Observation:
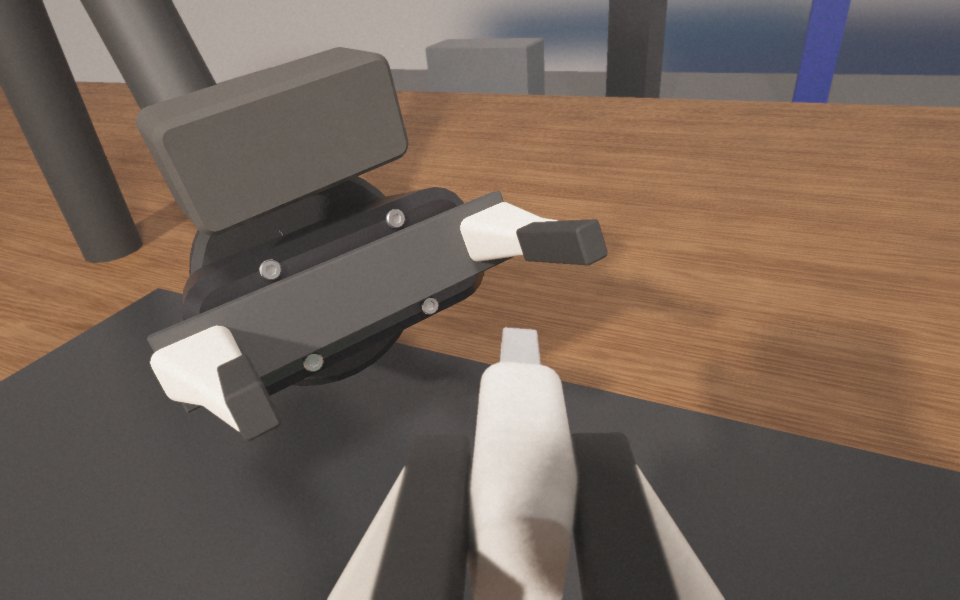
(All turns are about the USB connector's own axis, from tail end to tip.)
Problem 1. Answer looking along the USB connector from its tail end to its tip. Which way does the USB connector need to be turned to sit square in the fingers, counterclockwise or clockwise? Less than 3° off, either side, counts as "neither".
counterclockwise

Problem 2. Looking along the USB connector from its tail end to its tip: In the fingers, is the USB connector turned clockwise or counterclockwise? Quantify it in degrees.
clockwise, 6.4°

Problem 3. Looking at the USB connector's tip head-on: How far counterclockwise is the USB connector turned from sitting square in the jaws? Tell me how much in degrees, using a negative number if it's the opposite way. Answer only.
+6.4
